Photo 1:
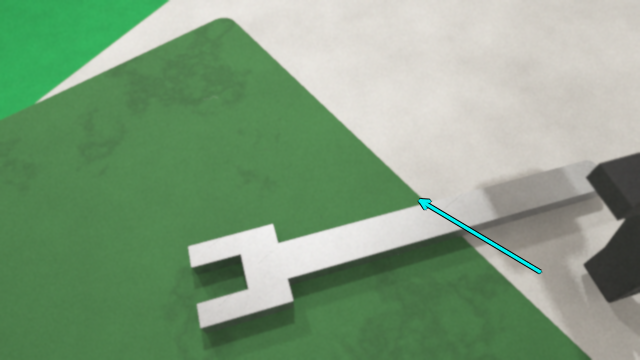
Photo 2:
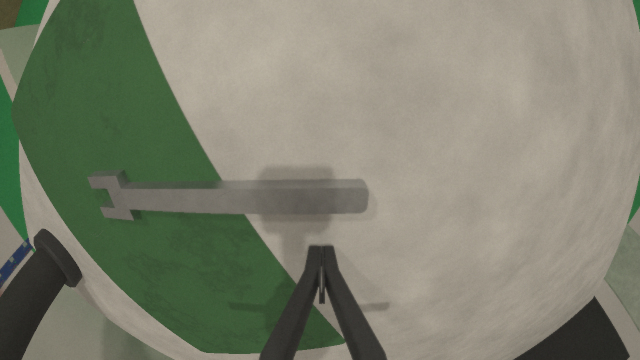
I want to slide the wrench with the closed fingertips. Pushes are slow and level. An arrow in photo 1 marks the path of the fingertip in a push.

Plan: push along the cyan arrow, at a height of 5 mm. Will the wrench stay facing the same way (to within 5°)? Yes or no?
No
